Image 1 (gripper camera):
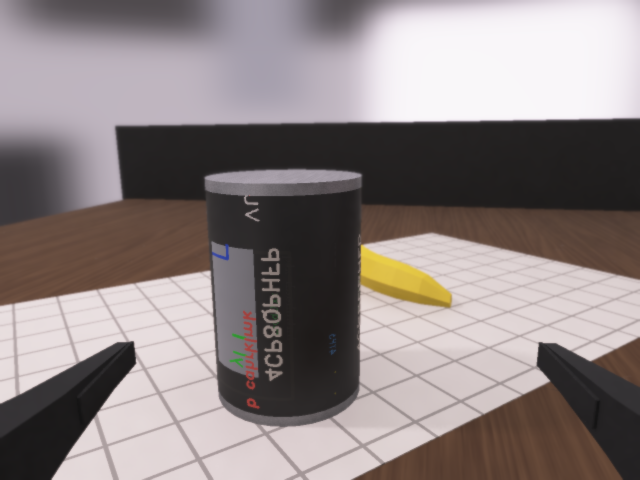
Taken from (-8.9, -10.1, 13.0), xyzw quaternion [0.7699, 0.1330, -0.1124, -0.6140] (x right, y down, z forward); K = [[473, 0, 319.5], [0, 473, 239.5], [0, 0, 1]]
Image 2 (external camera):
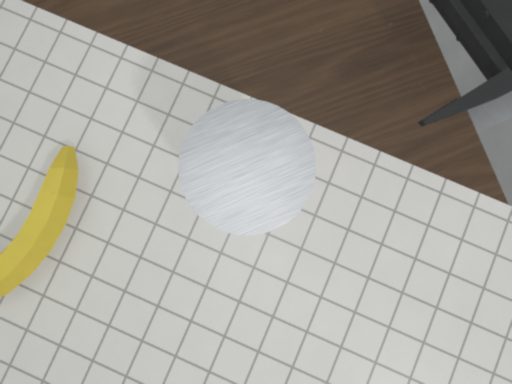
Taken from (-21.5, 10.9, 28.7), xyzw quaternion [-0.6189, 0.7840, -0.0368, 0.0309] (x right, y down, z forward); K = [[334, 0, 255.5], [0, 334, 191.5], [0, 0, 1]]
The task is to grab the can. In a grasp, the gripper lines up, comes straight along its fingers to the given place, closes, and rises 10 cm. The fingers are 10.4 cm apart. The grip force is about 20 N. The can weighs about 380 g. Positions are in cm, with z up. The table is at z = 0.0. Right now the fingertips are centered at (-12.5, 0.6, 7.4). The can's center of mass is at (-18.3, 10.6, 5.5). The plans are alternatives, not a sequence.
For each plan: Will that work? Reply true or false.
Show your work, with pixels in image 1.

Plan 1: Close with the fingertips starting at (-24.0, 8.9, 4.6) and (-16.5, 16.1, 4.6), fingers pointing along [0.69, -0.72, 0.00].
Open fingertips: (173, 301) and (352, 275)
Their height above the table: 4.6 cm
Way in: clear.
The fingers overlap it by 1.0 cm from their tips.
They meet a corner or a slope.
That's too steep for friction to hold.
Answer: false

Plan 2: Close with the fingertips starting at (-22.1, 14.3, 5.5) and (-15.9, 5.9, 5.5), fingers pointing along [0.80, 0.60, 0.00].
Open fingertips: (254, 261) and (295, 327)
Their height above the table: 5.5 cm
Way in: clear.
The fingers overlap it by 2.9 cm from their tips.
Width at the pads: 7.1 cm
Once gripped, the pads press on it about 15° from head-on.
Weight: about 380 g
Center of mass: (286, 285)
The pads can hold that.
Answer: true

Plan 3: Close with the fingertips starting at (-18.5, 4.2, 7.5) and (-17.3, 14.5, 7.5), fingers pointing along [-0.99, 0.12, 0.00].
Open fingertips: (209, 284) and (330, 231)
Their height above the table: 7.5 cm
Way in: clear.
The fingers overlap it by 3.2 cm from their tips.
Width at the pads: 7.1 cm
Once gripped, the pads press on it about 10° from head-on.
Weight: about 380 g
Center of mass: (286, 285)
The pads can hold that.
Answer: true
